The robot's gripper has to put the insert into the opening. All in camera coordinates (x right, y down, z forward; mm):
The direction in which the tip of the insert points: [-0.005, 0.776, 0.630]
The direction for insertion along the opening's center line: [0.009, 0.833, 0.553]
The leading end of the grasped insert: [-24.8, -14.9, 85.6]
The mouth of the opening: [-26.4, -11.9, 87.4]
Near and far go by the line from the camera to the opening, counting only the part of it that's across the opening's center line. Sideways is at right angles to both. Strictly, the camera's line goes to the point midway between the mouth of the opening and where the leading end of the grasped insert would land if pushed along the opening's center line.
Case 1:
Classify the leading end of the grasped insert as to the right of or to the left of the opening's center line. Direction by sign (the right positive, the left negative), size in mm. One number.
1.6
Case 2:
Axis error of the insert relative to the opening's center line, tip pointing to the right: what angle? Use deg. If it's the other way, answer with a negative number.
1
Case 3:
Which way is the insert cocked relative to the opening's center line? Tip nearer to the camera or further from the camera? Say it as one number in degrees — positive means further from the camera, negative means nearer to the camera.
6
